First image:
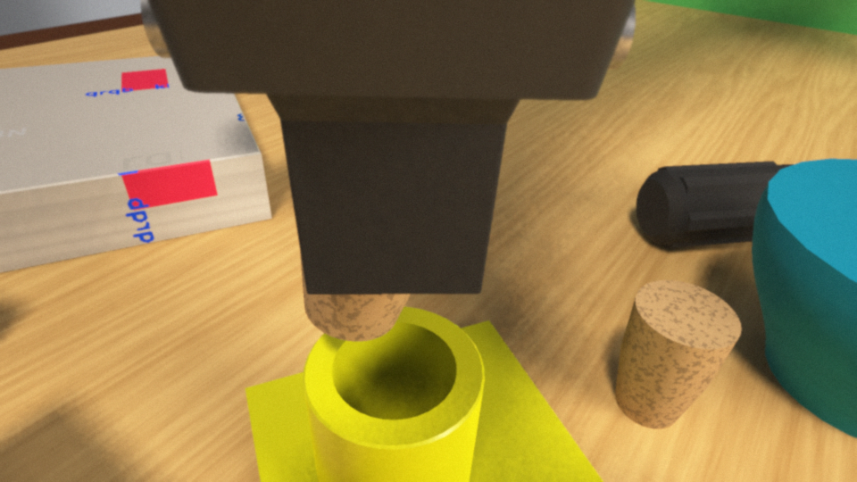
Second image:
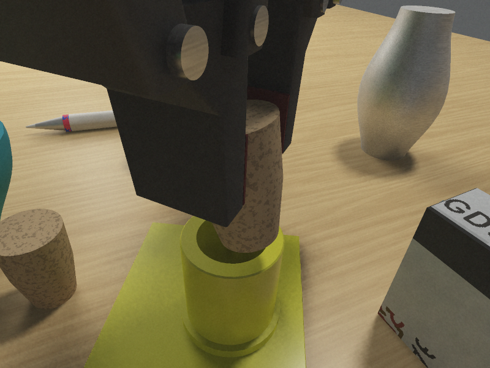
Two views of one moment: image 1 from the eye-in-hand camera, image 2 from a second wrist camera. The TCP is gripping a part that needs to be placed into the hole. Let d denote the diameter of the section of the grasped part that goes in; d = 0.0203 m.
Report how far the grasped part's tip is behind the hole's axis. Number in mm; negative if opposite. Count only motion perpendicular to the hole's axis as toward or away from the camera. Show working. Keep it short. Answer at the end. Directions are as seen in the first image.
The first image: tip at (351, 307), hole at (394, 366)
The second image: tip at (249, 231), hole at (232, 235)
Let g be the gap along the axis, d the offset away from the first image's camera, and s the offset to the right in the first image
s ≈ -6.8 mm
In the first image it looks 9.5 mm out along the axis: 0.65 g + 0.76 d + 0.04 s = 9.5
In the second image it looks 1.1 mm out along the axis: 0.71 g - 0.65 d + 0.27 s = 1.1
Solving: g = 8.9 mm, d = 5.2 mm
Answer: +5.2

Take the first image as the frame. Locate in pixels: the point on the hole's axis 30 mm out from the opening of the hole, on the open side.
(395, 216)

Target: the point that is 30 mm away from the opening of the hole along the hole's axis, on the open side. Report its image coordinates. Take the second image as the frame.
(234, 144)

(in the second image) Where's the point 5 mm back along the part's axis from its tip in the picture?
(246, 216)

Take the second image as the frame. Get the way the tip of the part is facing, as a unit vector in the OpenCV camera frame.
[0.15, 0.84, 0.52]

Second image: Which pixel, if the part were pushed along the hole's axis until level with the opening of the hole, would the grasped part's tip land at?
(247, 255)

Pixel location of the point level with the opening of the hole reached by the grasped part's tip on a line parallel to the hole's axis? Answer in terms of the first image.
(354, 345)
